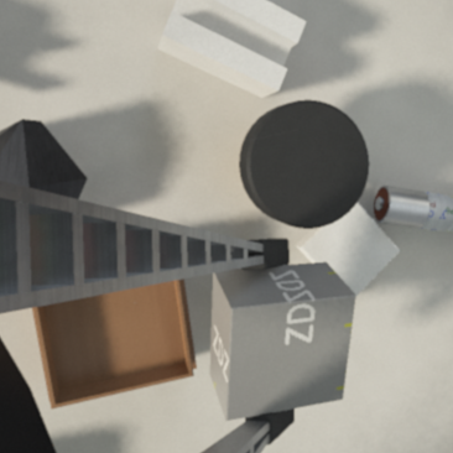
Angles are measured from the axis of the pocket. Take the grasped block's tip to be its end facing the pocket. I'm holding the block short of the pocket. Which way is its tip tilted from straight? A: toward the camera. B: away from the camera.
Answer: A
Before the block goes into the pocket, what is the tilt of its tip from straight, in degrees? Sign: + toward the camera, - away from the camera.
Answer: +15°
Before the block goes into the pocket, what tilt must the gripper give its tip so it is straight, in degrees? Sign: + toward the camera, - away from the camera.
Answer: -15°
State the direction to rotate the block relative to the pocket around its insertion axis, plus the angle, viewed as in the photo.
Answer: counterclockwise, 7°
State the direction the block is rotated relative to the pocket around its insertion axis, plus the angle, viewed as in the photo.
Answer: clockwise, 7°
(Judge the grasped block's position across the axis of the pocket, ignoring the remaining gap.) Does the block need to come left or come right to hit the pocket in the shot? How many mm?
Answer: Left, 41.4 mm
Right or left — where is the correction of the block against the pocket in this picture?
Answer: Left
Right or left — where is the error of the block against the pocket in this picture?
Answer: Right
